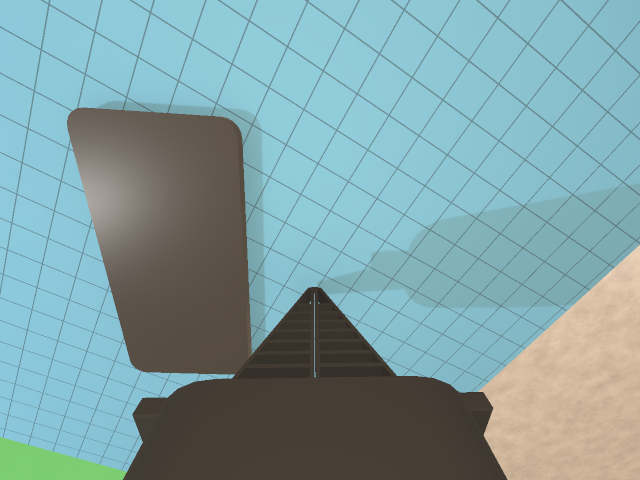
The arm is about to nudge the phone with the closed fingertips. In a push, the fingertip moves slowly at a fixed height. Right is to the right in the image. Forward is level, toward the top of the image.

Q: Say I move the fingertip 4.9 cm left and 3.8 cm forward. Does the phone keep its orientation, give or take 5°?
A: No.
